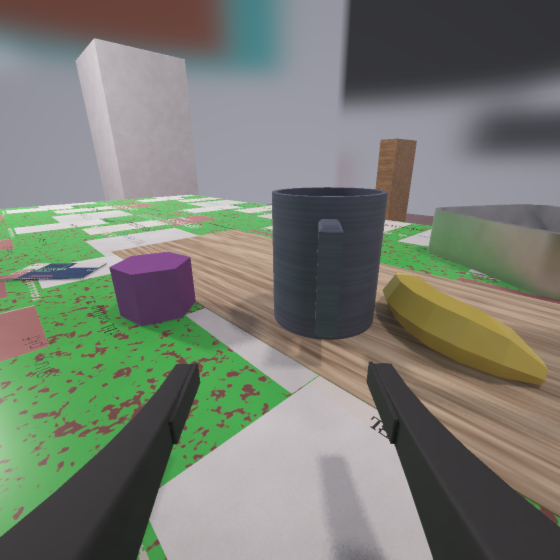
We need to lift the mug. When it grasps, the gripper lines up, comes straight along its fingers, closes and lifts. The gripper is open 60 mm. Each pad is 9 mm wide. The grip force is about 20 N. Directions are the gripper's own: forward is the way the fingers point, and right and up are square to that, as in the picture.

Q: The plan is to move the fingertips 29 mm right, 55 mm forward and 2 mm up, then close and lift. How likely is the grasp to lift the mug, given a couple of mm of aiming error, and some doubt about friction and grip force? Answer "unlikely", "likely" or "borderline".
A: borderline
